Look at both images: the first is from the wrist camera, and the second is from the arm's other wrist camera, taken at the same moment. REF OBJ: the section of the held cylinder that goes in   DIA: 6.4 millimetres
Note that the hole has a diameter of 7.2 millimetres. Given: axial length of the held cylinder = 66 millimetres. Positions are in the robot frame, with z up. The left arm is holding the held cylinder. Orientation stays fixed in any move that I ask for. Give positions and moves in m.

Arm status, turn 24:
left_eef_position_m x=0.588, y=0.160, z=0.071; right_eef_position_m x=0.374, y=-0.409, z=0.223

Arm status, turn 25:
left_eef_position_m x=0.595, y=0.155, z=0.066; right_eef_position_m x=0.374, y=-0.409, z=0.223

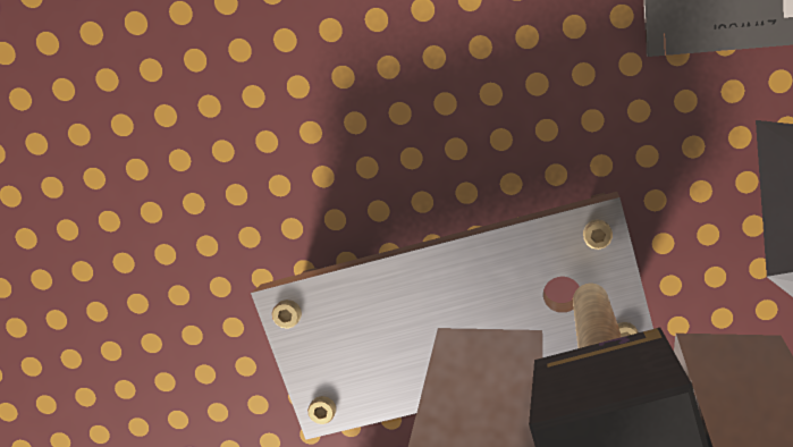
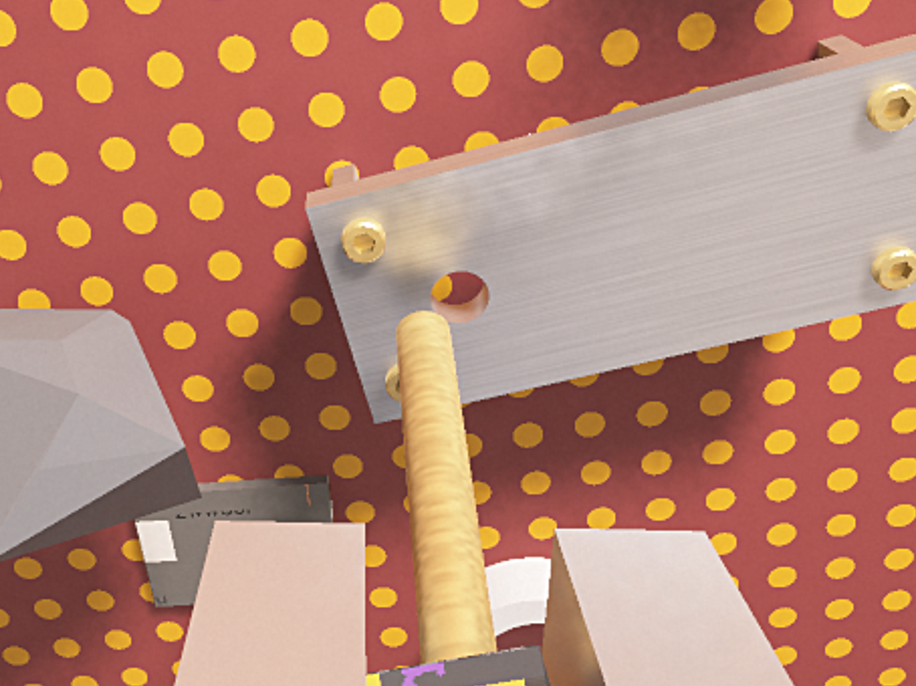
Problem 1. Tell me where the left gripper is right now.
x=0.595, y=0.155, z=0.066
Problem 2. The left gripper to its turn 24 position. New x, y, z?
x=0.588, y=0.160, z=0.071
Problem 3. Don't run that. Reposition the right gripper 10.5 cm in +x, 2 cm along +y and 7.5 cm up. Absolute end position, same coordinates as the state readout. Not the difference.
x=0.479, y=-0.389, z=0.298
